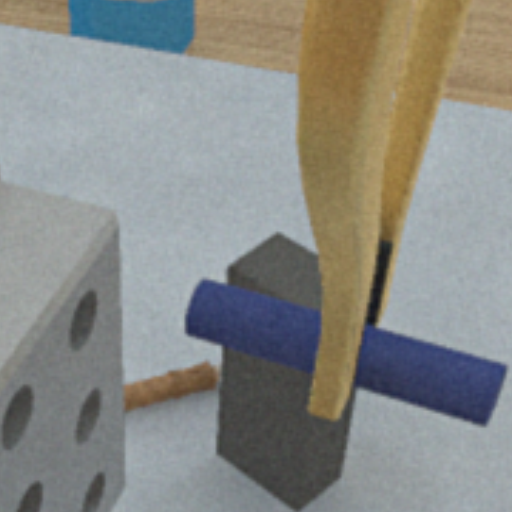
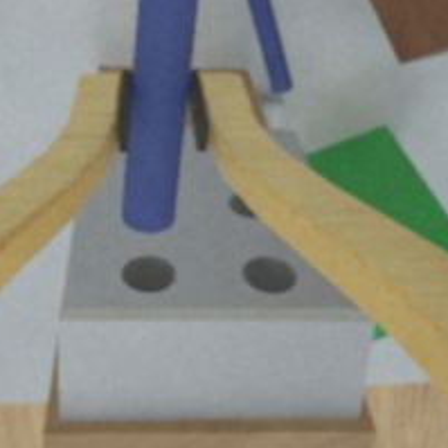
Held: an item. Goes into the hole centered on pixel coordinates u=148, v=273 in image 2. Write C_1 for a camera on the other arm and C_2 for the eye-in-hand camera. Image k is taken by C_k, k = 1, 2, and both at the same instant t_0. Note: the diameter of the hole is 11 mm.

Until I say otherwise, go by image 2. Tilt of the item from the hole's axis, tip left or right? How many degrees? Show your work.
Tip at (148, 216)
30 mm back along its center line: (162, 60)
If it were straight, that would be at (154, 57)
The difference has a component of 8.6 px right
At about 6.21 px/mm, that's 8.6 / 6.21 = 1.4 mm
Its tail end leans asin(1.4 / 30) = 3° that way, so its tip points left
So: 3 degrees left
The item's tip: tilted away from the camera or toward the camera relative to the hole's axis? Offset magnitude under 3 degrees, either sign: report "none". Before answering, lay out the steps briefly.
If it were straight, the item would be seen about 55° from end-on
It's seen about 54° from end-on
Its tail end leans 55 - 54 = 1° toward the camera, so its tip points away from the camera
So: none
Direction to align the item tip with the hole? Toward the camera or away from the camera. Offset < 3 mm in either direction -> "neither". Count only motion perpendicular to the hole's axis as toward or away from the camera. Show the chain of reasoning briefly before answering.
Image 2: tip at (148, 216), hole at (148, 273)
Image 1: tip at (197, 307), hole at (83, 321)
Let g be the gap along the axis, d the offset away from image 2's camera, and s the offset to the right in image 2
s ≈ -0.6 mm
In image 2 it looks 9.4 mm out along the axis: 0.78 g + 0.63 d = 9.4
In image 1 it looks -7.1 mm across the axis (down is positive): 0.71 d + 0.71 s = -7.1
Solving: g = 19.6 mm, d = -9.4 mm
So: Away
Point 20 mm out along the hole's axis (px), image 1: (194, 353)
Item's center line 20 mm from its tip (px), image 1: (318, 343)
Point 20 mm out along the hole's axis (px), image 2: (152, 185)
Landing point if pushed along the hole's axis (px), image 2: (144, 308)
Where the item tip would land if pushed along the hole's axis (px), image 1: (83, 275)
